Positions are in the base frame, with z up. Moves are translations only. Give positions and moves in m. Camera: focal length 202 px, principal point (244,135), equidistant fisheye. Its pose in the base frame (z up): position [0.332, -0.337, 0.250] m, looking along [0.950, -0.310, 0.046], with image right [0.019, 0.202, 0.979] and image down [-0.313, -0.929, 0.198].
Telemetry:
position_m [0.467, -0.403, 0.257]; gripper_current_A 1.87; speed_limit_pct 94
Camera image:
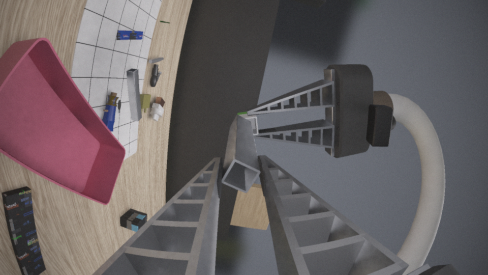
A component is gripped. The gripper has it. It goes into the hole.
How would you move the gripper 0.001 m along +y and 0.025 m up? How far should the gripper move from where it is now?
[0.000, 0.001, 0.025]
